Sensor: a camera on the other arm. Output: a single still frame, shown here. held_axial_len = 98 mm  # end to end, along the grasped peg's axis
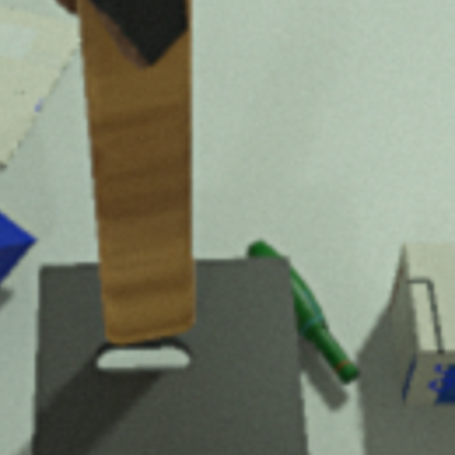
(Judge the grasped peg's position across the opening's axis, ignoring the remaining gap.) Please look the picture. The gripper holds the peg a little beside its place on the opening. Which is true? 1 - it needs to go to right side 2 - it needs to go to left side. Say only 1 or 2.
2

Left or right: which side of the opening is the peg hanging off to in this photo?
right

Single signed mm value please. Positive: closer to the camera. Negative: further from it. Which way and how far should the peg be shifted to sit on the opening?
4

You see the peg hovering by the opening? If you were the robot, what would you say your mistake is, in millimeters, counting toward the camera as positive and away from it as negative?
-4 mm

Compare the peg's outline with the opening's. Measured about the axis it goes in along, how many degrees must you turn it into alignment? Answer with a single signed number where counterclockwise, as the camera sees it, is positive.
-13 degrees

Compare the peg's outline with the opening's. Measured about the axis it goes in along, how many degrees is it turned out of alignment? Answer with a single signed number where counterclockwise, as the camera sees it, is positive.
+13 degrees

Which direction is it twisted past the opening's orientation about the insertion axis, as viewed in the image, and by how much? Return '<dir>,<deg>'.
counterclockwise,13

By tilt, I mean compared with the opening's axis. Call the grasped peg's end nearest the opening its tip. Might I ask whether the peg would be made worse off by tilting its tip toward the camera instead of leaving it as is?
Yes

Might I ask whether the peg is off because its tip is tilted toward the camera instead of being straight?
Yes

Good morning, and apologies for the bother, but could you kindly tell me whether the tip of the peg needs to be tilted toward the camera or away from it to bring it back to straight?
Away
